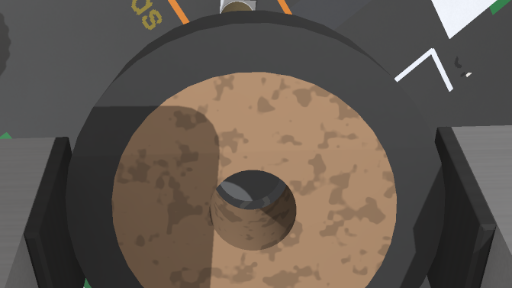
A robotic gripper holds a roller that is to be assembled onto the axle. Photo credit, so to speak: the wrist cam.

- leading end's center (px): (250, 174)
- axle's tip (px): (248, 171)
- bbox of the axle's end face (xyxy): [217, 140, 281, 200]
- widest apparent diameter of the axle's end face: 64 px
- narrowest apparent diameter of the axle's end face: 60 px
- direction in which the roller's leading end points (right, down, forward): [0.05, -0.24, 0.97]
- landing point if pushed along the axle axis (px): (249, 171)
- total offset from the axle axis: 0.1 mm
